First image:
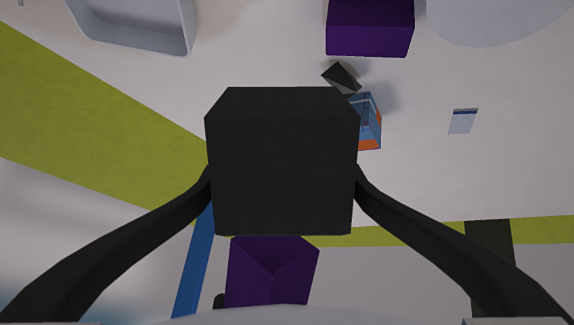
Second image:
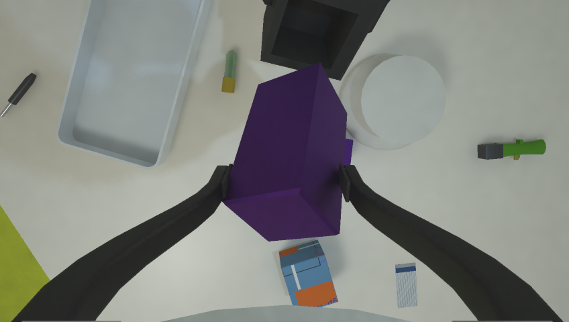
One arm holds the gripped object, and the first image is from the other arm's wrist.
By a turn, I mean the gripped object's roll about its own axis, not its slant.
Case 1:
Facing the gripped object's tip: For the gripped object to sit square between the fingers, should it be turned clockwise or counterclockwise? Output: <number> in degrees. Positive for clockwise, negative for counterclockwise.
-29

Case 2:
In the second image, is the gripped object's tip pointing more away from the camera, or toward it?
Away

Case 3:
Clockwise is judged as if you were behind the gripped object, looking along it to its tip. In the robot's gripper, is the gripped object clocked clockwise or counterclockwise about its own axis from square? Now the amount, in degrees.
Counterclockwise, 29 deg

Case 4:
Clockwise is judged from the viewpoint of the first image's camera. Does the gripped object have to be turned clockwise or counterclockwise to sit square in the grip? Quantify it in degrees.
Counterclockwise, 29 deg
